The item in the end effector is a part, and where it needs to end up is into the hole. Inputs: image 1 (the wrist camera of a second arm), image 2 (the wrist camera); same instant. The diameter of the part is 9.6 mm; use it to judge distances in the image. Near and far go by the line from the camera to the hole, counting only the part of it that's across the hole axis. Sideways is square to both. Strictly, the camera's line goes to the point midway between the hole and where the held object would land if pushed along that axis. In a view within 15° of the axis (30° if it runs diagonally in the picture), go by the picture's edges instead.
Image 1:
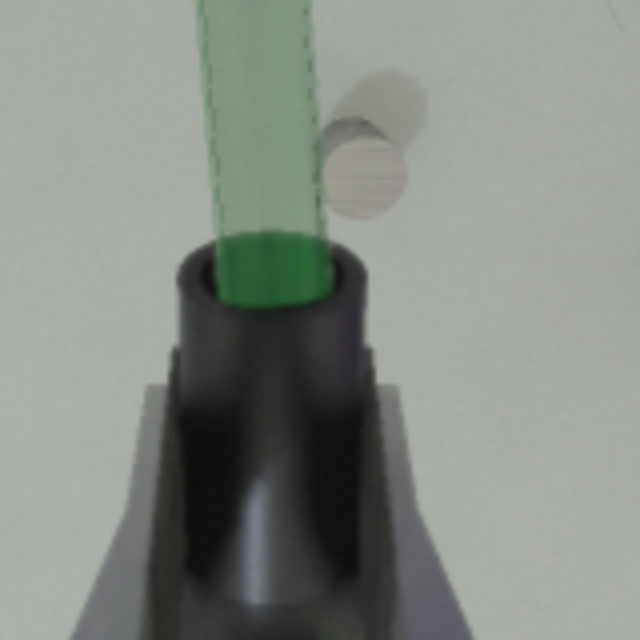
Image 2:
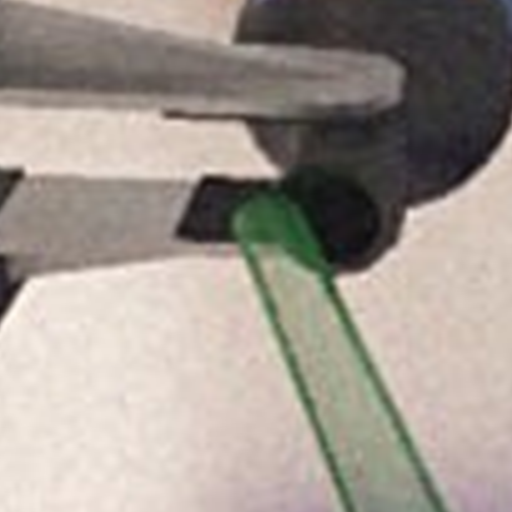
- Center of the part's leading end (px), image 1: [276, 292]
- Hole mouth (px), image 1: [272, 274]
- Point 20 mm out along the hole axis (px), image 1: [272, 68]
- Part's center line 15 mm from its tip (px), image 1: [262, 117]
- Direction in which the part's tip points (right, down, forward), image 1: [0.07, 0.98, 0.16]
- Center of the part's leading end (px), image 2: [269, 229]
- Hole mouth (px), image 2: [332, 220]
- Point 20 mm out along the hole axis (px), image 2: [312, 287]
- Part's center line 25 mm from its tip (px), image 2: [300, 299]
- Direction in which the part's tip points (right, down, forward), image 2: [-0.29, -0.45, 0.85]
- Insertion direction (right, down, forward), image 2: [0.02, -0.53, 0.85]
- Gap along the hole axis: 3 mm
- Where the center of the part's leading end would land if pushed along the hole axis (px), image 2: [272, 220]
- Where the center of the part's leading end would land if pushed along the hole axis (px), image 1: [276, 320]

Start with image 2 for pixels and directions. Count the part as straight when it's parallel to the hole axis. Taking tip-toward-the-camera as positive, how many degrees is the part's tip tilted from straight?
-10 degrees

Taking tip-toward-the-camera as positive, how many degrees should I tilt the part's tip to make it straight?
10 degrees

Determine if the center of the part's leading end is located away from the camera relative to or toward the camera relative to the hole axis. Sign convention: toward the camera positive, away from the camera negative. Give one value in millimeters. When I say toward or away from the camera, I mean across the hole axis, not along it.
-3

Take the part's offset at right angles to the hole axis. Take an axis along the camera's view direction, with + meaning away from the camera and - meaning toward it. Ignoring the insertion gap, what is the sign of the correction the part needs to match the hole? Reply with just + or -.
-

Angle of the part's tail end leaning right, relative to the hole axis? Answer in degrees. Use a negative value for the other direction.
+15

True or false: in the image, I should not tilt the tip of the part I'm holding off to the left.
True

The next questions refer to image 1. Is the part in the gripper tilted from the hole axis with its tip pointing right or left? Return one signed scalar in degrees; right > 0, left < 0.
+5

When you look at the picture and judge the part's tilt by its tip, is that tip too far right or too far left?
The tip is too far right.
